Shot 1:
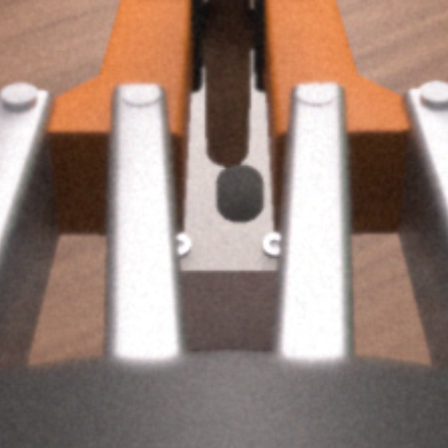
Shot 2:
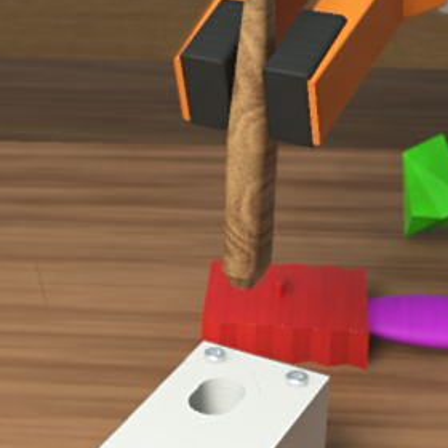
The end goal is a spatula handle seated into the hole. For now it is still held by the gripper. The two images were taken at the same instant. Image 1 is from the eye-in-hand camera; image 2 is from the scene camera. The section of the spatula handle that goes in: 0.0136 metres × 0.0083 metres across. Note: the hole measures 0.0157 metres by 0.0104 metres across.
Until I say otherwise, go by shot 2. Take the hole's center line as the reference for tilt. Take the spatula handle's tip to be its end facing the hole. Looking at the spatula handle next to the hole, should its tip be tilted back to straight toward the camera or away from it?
Its tip should be tilted back away from the camera.

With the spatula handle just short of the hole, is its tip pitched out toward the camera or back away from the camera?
Out toward the camera

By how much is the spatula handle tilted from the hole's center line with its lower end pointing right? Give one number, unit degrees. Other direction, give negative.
-1

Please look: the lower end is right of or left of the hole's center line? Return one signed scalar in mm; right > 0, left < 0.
+5.6

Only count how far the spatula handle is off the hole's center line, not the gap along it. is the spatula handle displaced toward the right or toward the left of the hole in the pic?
toward the right

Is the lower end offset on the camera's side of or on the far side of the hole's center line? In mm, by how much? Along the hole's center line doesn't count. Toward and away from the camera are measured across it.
6.0 mm to the far side
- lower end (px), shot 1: [227, 150]
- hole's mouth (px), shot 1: [239, 193]
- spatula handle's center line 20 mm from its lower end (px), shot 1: [227, 86]
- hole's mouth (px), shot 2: [216, 396]
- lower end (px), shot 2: [246, 281]
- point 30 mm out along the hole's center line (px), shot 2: [220, 275]
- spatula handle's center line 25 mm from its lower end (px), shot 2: [251, 174]
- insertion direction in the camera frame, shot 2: [0.04, 0.92, 0.38]
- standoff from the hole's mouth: 25.6 mm
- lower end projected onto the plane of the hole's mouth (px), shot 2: [242, 382]
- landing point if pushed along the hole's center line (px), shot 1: [227, 222]
